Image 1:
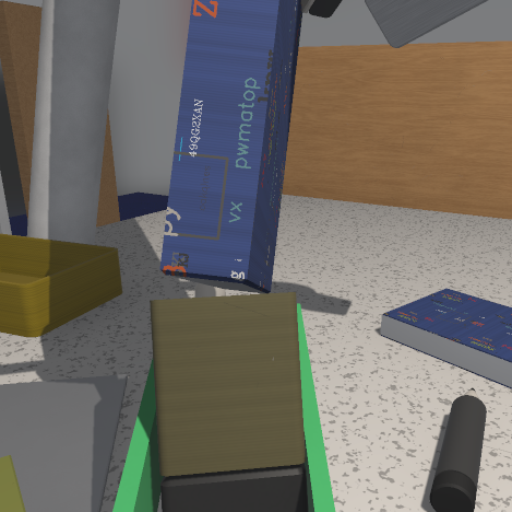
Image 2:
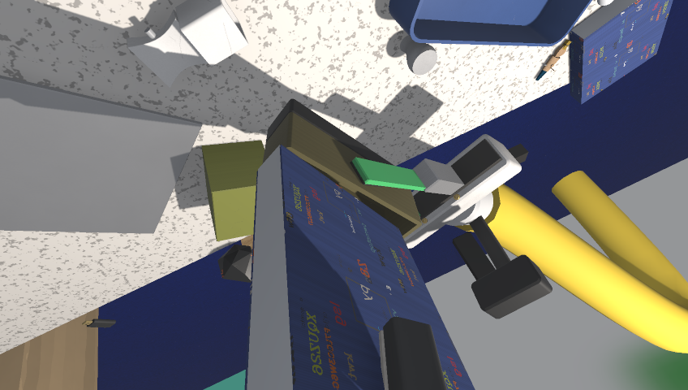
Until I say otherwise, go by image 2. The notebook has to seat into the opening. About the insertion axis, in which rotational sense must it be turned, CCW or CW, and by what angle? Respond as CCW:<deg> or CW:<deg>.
CCW:5.7

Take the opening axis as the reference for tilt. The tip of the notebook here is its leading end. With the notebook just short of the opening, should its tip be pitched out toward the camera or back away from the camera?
Out toward the camera

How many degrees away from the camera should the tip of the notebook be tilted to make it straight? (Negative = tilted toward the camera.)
-7.6°

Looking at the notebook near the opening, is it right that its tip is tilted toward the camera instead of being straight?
No

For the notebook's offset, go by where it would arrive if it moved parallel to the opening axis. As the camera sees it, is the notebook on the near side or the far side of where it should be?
the near side

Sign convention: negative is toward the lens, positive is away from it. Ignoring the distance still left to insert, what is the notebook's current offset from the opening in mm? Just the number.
-5.6

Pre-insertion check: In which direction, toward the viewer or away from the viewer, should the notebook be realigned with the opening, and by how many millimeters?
Away from the viewer, 5.6 mm

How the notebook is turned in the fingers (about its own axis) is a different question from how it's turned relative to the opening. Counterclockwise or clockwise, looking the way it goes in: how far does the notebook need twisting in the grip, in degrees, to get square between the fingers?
counterclockwise, 22.7 degrees

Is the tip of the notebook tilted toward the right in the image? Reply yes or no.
no

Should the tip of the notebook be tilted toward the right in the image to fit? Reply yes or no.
yes

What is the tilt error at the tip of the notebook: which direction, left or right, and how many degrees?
Left, 6.3°

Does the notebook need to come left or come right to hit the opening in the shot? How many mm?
Right, 6.7 mm

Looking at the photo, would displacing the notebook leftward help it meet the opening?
No
